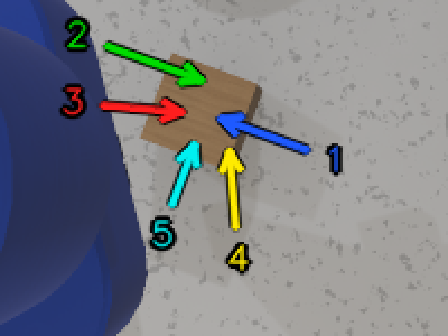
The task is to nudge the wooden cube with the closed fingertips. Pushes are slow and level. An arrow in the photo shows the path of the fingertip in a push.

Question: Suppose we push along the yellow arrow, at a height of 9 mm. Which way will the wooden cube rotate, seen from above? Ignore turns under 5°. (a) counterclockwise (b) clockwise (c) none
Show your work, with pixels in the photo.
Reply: The push goes from (235, 226) to (229, 152).
In the photo, it goes mostly up.
The center of mass is at (204, 113).
The push's line passes right of the center of mass.
Pushing up, right of the center of mass, turns it counterclockwise.
Answer: a
